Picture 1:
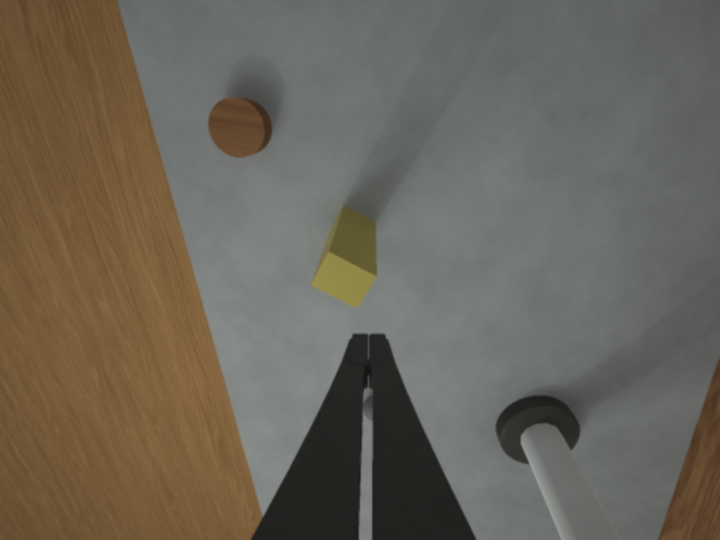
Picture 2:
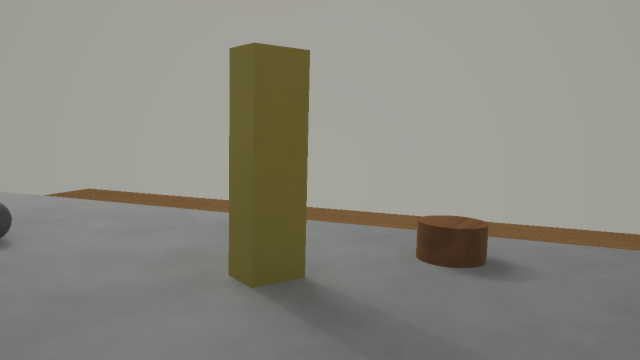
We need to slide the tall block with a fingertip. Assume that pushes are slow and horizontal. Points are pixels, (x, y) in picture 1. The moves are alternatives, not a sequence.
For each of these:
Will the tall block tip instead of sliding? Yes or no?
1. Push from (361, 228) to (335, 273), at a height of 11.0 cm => Yes
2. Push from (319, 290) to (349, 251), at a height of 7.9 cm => Yes
